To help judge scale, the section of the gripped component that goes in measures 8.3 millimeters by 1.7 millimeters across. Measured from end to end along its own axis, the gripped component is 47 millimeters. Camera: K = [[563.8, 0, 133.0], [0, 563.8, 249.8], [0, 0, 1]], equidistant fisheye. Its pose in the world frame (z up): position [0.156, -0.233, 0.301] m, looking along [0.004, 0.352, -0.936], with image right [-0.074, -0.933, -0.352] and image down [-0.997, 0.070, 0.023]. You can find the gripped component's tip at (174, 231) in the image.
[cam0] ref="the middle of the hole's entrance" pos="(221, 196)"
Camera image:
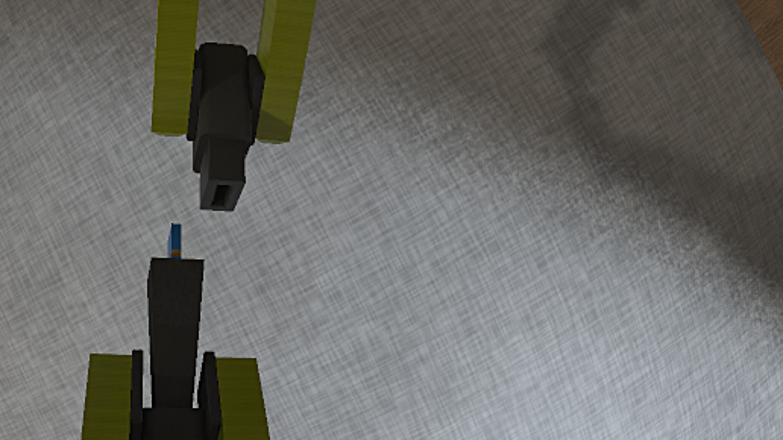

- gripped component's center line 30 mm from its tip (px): (171, 396)
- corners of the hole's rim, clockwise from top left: (218, 185), (232, 186), (224, 206), (211, 206)
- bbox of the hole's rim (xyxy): [211, 185, 232, 206]
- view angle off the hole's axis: 65°
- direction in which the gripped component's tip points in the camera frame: [0.03, -0.94, 0.33]
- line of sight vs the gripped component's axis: 69°
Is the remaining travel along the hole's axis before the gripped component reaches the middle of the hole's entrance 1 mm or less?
no
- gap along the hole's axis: 7 mm
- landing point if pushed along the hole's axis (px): (175, 196)
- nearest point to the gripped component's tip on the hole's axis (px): (221, 231)
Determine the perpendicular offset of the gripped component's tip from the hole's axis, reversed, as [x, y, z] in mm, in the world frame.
[-0.6, -8.5, -1.7]
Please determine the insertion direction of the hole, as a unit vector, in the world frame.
[0.94, 0.00, -0.35]
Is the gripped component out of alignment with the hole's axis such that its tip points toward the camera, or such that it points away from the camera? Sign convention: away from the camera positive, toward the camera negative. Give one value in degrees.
0
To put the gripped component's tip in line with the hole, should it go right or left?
right
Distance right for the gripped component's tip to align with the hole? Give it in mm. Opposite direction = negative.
9
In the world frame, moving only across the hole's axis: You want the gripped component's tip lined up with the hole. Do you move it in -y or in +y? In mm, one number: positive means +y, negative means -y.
-9
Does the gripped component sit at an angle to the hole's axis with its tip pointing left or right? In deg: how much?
left, 1°
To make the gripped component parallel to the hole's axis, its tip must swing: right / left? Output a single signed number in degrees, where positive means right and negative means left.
1
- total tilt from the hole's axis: 1°
